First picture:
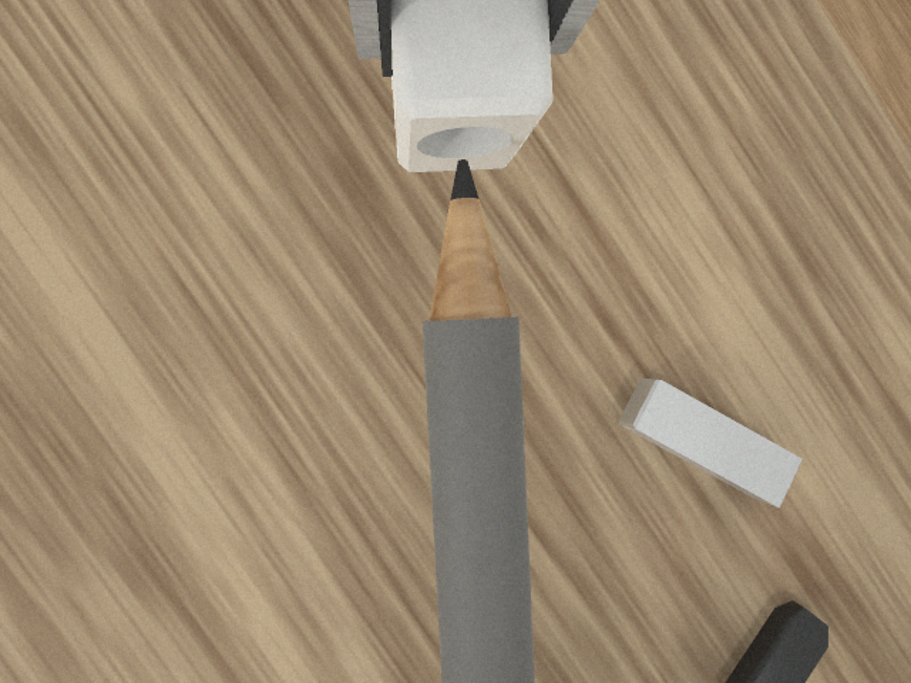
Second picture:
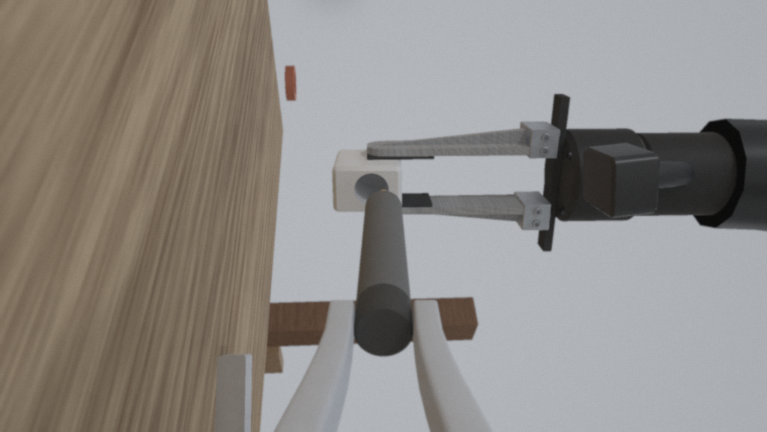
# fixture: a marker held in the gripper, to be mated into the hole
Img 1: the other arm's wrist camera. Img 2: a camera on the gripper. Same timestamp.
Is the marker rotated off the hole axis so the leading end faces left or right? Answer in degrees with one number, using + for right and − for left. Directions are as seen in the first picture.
1

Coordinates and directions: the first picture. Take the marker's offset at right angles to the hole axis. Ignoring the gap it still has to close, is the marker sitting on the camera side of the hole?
Yes
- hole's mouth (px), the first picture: [465, 143]
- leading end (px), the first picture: [462, 161]
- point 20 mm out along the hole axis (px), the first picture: [471, 242]
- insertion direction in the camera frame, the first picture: [-0.07, -1.00, -0.06]
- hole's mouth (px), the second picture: [371, 190]
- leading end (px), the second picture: [383, 190]
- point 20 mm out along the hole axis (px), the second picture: [370, 201]
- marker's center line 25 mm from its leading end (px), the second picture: [383, 204]
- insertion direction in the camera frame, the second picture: [0.00, -0.36, 0.93]
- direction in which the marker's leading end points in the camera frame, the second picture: [0.00, -0.34, 0.94]
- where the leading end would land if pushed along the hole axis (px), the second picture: [383, 187]
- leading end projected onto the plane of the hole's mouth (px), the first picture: [460, 132]
